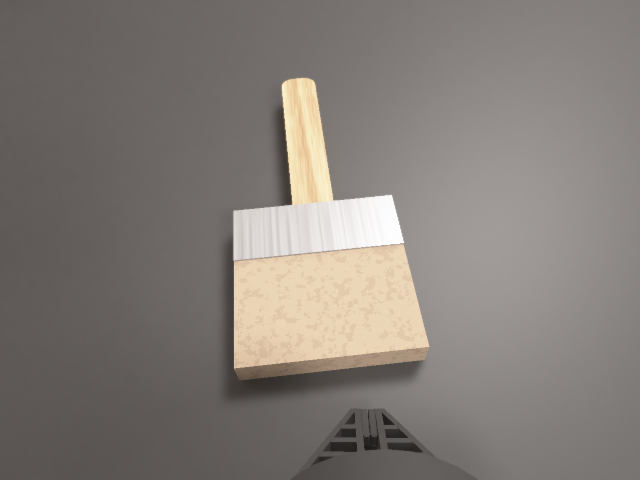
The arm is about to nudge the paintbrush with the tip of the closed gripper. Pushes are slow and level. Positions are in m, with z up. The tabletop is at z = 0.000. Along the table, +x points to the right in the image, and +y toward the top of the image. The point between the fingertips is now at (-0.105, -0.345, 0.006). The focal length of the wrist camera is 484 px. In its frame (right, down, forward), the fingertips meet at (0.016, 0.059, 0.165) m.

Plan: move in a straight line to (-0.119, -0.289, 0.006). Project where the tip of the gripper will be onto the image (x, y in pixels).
(325, 272)

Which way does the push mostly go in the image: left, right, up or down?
up

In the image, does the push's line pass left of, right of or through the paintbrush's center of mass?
Through it

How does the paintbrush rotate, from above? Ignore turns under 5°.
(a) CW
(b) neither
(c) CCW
b

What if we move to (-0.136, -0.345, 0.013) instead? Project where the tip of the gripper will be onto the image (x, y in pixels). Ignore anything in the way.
(275, 407)

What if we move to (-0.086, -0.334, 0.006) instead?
(421, 381)

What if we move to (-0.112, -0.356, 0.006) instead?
(350, 446)
